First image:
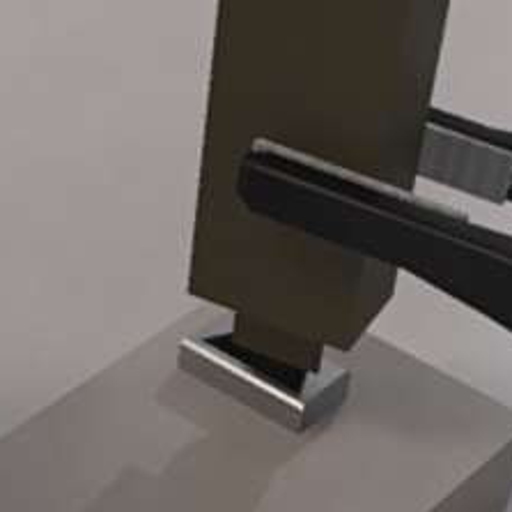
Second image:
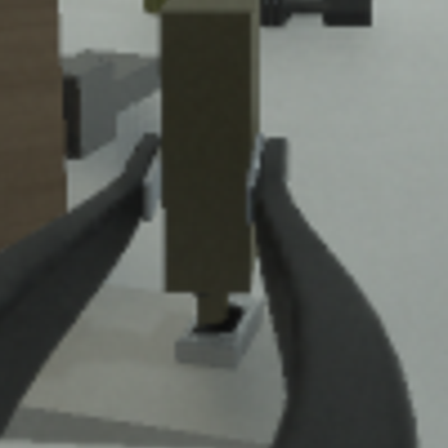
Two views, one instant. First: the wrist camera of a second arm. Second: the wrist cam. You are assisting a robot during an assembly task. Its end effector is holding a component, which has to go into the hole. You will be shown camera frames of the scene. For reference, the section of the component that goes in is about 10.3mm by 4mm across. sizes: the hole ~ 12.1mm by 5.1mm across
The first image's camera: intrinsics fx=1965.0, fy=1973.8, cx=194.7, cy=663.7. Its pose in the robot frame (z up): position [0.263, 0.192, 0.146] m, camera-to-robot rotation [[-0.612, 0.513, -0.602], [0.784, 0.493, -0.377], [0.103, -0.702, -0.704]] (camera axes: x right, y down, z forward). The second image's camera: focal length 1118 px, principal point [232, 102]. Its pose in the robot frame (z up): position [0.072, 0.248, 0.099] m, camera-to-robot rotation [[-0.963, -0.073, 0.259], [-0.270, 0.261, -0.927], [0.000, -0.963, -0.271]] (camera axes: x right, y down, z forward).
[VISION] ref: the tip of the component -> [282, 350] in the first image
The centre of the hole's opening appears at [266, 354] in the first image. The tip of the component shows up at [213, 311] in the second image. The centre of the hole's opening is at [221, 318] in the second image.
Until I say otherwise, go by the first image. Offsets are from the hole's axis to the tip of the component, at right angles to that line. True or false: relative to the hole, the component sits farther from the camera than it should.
False
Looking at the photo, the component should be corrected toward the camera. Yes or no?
No
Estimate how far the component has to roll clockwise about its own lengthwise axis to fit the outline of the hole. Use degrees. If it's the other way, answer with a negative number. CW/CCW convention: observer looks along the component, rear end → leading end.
11
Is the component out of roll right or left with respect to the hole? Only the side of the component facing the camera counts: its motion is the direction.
right
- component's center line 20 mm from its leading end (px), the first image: [307, 183]
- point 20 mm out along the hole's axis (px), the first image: [291, 191]
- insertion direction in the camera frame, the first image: [-0.10, 0.70, 0.70]
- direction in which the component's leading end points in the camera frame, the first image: [-0.09, 0.71, 0.70]
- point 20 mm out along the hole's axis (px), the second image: [221, 193]
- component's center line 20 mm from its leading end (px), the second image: [213, 183]
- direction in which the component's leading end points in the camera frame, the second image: [0.00, 0.97, 0.26]
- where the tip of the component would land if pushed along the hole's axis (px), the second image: [213, 324]
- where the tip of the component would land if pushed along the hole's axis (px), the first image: [279, 366]
